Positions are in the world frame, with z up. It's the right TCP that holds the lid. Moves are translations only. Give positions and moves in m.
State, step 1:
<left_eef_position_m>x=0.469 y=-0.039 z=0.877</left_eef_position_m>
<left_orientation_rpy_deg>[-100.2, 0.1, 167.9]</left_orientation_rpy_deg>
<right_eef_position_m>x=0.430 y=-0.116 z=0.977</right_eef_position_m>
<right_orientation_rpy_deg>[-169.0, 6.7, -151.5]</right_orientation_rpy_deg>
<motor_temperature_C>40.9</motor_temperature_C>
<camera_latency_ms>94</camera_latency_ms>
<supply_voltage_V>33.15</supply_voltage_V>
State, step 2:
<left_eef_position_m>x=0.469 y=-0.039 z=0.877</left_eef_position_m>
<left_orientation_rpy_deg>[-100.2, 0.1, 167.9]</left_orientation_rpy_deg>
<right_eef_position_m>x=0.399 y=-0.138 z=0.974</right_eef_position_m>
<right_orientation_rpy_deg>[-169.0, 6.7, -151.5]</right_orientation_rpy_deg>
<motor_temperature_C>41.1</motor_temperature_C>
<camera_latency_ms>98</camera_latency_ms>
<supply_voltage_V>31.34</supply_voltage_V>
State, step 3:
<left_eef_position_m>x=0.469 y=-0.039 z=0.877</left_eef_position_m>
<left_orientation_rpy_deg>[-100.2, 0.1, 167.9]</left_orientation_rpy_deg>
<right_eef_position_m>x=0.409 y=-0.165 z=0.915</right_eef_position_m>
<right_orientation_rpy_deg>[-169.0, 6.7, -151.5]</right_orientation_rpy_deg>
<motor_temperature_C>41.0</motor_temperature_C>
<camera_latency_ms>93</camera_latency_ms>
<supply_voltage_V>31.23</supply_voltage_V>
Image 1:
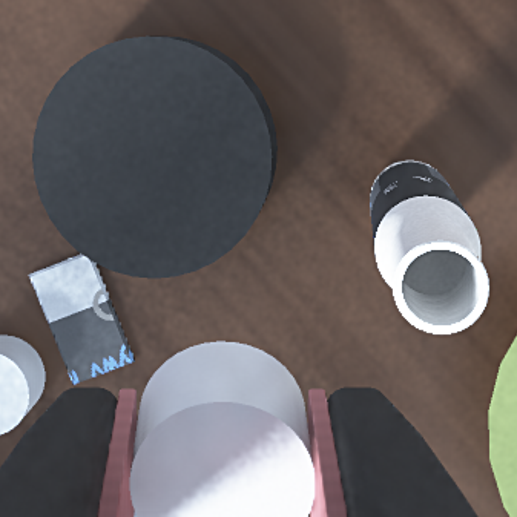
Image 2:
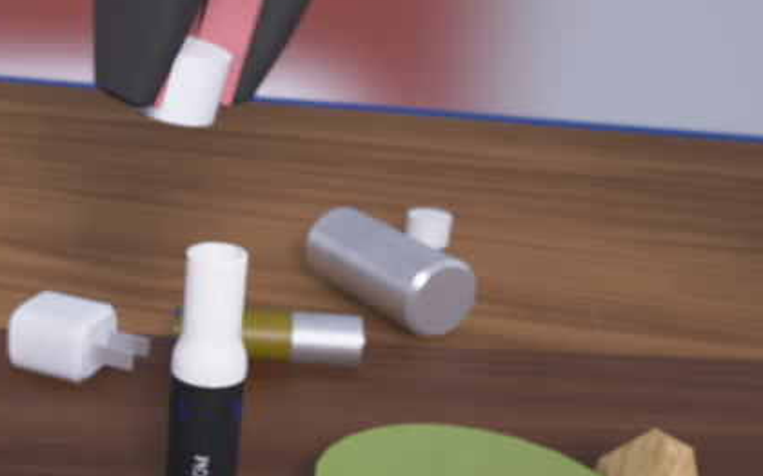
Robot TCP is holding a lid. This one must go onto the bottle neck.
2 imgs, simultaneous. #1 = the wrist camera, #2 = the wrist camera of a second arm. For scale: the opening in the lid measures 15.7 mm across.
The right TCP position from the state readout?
x=0.409 y=-0.165 z=0.915
